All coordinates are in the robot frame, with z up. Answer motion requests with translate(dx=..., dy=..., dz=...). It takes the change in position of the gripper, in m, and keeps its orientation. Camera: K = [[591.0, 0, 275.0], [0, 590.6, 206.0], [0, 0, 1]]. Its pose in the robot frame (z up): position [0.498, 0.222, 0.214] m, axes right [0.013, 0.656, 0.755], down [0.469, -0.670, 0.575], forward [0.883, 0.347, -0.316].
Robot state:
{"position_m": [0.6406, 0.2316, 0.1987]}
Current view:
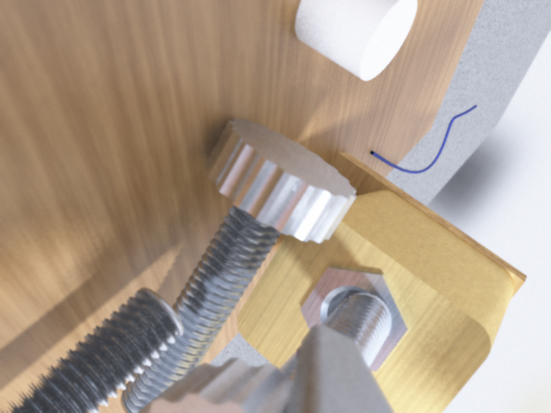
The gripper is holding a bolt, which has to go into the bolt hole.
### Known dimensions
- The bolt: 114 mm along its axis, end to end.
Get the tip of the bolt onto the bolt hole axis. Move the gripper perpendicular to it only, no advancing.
translate(dx=0.0027, dy=-0.0030, dz=-0.0038)

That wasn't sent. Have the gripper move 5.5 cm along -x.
translate(dx=-0.0550, dy=0.0000, dz=0.0000)
